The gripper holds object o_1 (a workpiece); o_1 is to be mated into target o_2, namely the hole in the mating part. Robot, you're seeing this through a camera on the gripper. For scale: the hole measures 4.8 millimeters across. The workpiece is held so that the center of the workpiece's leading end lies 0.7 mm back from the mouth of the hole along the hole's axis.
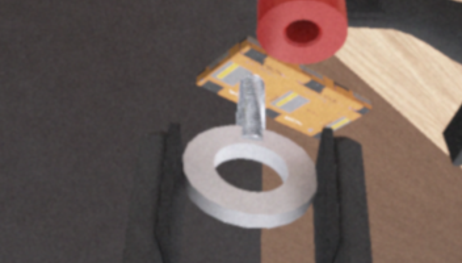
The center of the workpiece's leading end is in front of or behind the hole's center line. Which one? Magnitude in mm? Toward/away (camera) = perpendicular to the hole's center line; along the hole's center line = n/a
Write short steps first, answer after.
Tip at (252, 85), hole at (302, 33)
Gap along the axis ≈ 0.7 mm
Pushed straight in, it lands at (252, 81)
Its miss has a component of 47.4 px away from the viewer
Scale that way ≈ 4.66 px/mm
Offset = 47.4 / 4.66 = 10.2 mm
Answer: behind, 10.2 mm

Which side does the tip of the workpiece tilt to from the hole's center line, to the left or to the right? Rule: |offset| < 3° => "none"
none

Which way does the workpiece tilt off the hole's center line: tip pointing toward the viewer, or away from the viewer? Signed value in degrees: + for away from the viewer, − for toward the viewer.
18
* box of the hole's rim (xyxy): [285, 21, 319, 45]
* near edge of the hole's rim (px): (303, 21)
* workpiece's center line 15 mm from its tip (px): (250, 146)
